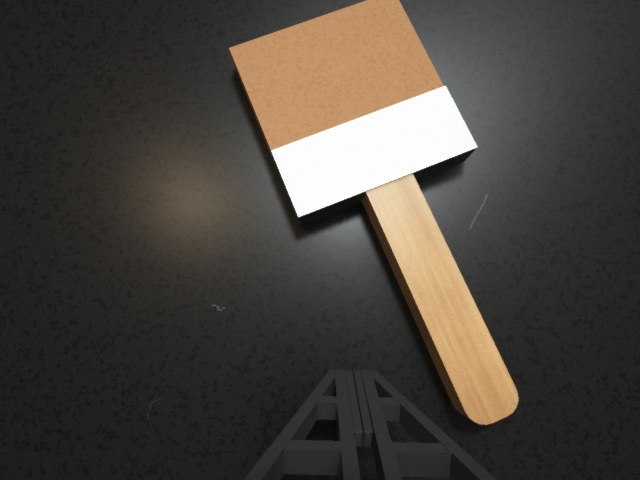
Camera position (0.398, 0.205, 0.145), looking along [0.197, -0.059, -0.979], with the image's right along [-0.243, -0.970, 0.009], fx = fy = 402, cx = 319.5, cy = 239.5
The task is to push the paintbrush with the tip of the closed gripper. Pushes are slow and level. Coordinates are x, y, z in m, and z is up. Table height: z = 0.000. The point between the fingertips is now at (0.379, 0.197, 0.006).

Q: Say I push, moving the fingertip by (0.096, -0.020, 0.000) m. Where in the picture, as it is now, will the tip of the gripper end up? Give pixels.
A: (338, 105)

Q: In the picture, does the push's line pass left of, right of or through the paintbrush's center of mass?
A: Left of it

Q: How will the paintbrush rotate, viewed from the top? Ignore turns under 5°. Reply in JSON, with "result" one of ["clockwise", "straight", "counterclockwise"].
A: {"result": "clockwise"}
